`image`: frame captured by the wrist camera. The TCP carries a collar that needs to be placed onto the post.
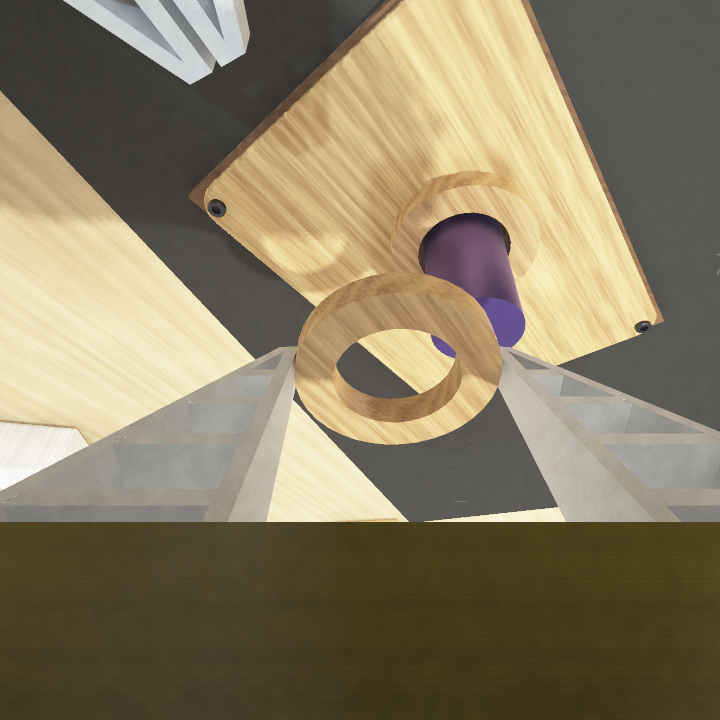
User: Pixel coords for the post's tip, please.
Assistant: (477, 331)

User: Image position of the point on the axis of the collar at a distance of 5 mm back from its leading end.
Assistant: (396, 371)

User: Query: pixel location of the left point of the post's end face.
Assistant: (431, 336)

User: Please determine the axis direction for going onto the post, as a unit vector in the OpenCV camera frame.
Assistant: [0.04, -0.77, 0.63]

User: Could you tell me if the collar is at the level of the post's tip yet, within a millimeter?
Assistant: no

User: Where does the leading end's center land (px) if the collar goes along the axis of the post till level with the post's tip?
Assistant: (394, 310)

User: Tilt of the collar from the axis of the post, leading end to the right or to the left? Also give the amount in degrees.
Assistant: left, 4.3°

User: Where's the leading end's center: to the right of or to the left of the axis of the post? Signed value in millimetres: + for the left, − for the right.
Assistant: 20.0

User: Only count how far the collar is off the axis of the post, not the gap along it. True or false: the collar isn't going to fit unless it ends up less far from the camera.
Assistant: False

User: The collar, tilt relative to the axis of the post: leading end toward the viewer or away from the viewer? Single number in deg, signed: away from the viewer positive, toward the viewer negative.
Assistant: 8.8

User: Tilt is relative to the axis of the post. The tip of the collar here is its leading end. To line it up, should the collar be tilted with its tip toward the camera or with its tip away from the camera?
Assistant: Tilt it 8.8° with its tip toward the camera.
